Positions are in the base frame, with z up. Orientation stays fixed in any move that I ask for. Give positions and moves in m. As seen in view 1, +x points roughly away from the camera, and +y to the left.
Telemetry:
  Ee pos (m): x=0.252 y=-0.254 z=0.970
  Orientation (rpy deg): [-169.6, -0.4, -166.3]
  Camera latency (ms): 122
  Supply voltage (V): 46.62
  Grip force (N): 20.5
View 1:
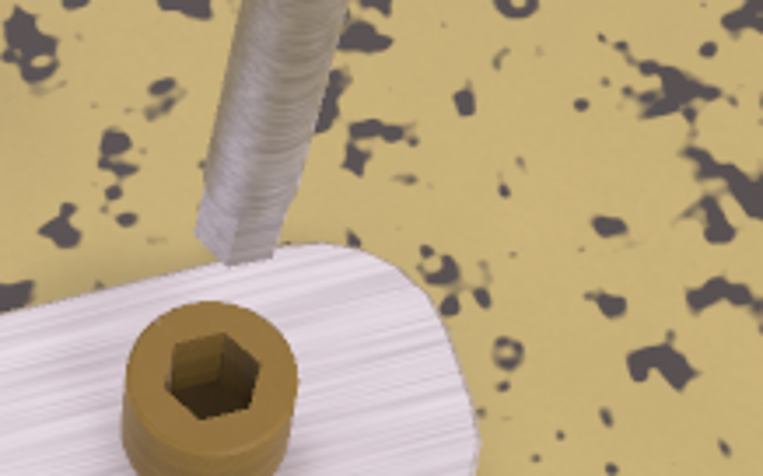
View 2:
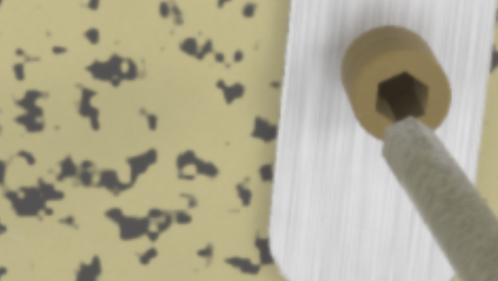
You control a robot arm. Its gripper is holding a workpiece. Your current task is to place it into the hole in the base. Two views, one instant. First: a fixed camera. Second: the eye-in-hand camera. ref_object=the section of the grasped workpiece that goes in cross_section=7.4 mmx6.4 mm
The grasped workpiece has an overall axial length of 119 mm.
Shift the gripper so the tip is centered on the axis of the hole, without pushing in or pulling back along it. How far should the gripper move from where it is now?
x=-0.004 y=0.001 z=0.000
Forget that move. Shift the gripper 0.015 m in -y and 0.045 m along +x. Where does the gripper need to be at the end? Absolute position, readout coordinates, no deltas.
x=0.297 y=-0.269 z=0.970
